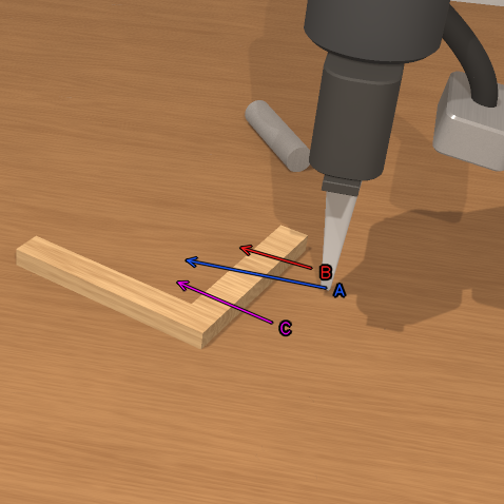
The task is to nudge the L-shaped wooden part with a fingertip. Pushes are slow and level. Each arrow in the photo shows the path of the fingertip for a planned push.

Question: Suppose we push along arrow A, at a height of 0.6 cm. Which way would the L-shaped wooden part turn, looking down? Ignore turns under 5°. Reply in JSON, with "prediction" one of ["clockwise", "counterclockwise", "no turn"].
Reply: {"prediction": "counterclockwise"}

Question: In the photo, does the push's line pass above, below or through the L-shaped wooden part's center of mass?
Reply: Above it

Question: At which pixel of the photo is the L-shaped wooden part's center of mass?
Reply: (176, 283)

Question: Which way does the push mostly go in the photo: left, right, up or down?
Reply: left

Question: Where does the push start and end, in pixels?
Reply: From (325, 287) to (187, 260)
